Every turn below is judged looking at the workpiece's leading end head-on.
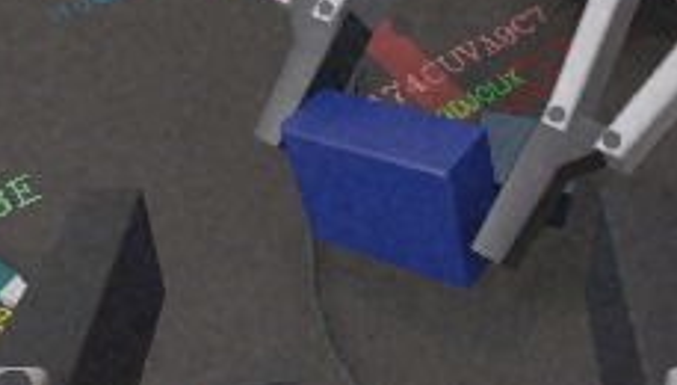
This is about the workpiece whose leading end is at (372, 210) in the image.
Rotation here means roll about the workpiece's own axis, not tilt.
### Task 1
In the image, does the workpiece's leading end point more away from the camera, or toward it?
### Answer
toward
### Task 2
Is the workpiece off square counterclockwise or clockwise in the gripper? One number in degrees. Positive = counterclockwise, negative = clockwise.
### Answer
15
